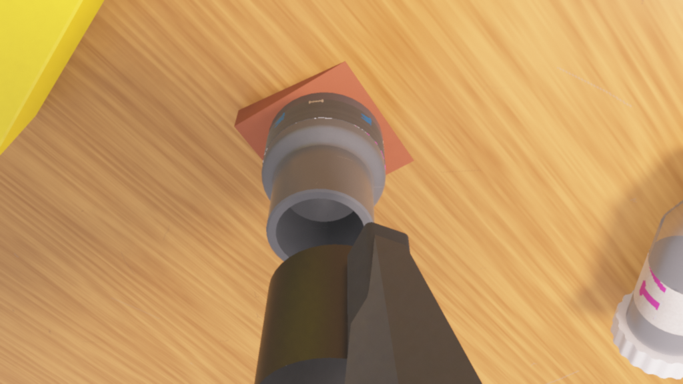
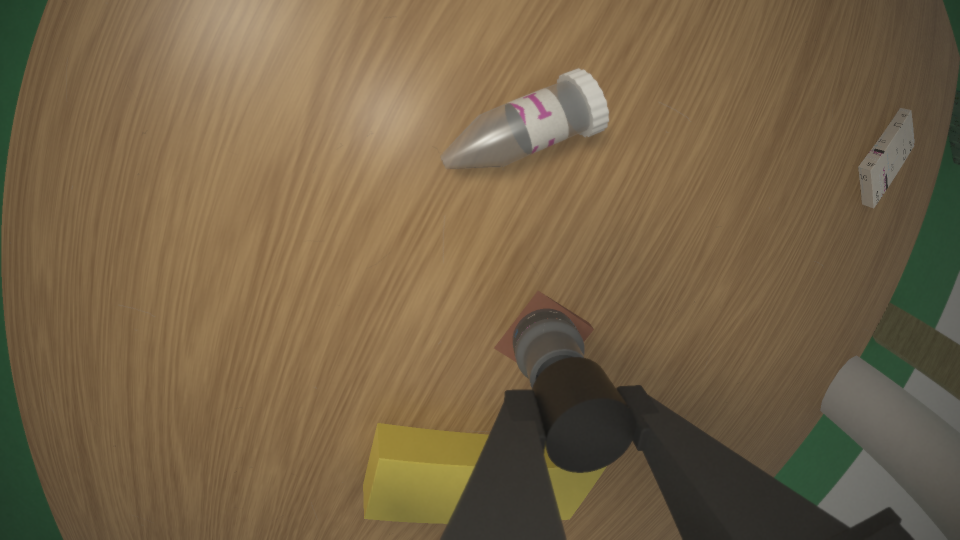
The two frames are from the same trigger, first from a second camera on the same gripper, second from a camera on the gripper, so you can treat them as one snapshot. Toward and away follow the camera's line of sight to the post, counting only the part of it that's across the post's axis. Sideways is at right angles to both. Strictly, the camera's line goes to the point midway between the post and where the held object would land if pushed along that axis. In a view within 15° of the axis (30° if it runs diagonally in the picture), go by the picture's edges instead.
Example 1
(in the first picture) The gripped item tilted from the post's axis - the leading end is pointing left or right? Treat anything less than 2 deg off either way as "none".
none

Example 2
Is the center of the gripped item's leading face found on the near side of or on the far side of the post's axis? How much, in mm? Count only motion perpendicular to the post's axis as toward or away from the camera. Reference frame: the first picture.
far side, 0.8 mm

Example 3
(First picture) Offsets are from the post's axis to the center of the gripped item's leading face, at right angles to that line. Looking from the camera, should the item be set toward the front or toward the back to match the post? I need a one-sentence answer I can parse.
It should be set toward the front.
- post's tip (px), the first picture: (320, 234)
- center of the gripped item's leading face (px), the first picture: (337, 294)
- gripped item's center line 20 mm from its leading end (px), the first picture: (333, 375)
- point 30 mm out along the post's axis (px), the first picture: (314, 336)
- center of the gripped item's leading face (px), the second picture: (569, 391)
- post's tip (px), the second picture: (560, 377)
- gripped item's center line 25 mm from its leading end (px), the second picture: (590, 433)
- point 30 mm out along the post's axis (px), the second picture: (578, 420)
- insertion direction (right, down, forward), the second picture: [-0.02, -0.24, 0.97]
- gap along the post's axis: 18.0 mm
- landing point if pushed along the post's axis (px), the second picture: (559, 368)
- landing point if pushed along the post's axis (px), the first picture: (338, 238)
